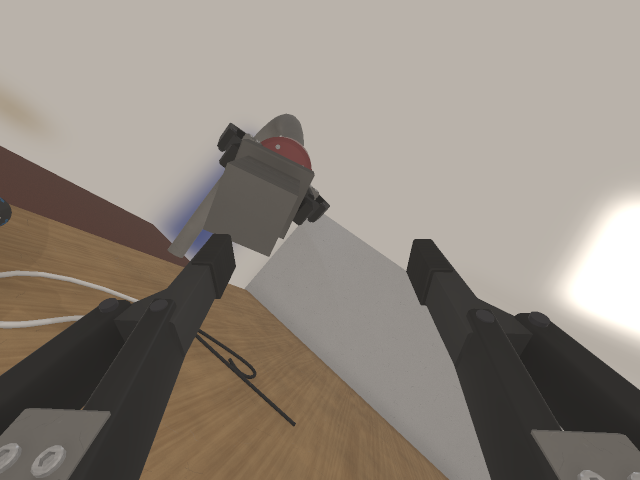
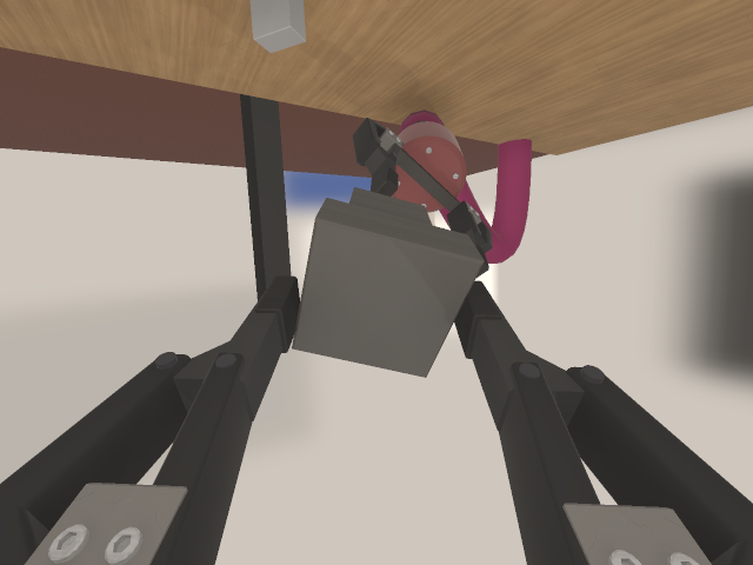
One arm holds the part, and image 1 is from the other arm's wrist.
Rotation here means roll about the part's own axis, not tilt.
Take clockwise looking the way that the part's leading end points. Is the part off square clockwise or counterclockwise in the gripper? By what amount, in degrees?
14° clockwise

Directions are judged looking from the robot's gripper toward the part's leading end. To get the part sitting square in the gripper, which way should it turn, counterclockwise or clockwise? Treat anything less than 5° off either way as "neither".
counterclockwise
